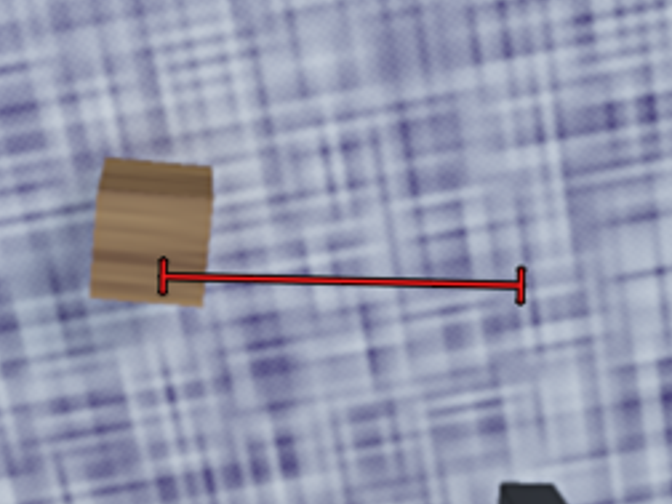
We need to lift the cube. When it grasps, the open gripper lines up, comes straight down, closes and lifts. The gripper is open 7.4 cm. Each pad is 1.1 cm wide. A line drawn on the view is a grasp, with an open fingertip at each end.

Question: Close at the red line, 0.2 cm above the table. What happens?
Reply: A finger hits the cube on the way in.
